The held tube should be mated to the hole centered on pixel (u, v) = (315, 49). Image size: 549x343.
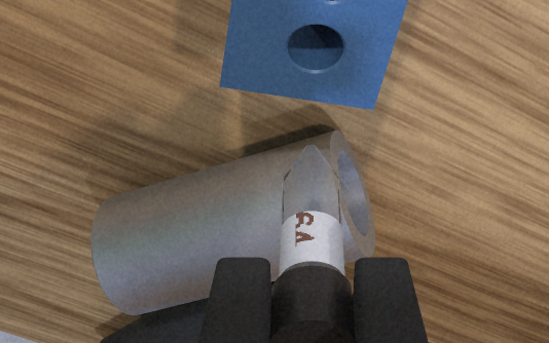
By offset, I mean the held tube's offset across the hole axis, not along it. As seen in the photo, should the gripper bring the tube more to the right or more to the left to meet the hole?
It should bring it more to the right.
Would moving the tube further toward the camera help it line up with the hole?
Yes
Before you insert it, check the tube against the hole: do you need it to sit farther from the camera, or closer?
Closer
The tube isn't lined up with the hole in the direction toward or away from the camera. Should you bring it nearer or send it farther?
Nearer
